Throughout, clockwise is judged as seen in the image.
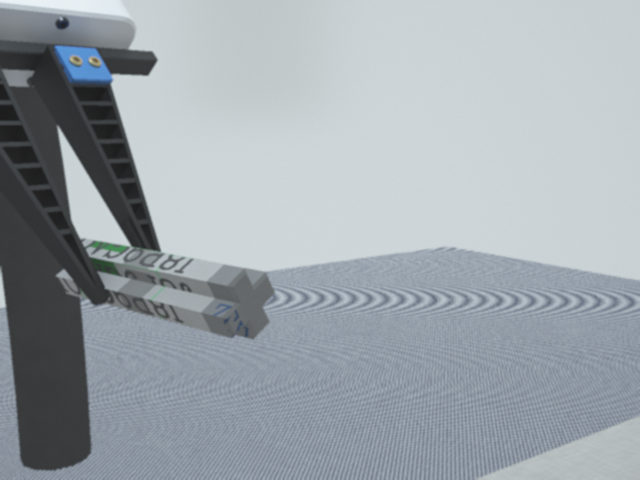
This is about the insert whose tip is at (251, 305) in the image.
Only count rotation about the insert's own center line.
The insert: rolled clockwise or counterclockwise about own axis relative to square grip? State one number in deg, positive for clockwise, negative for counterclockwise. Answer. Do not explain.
-30
